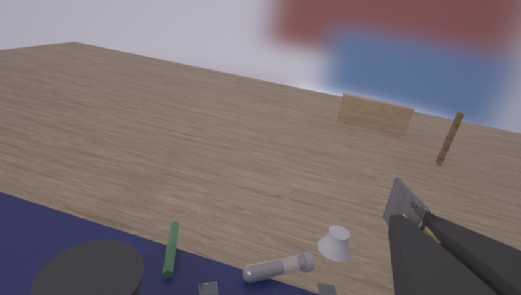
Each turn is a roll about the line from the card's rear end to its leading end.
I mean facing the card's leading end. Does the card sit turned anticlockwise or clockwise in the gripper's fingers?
anticlockwise

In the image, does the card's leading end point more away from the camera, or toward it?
away
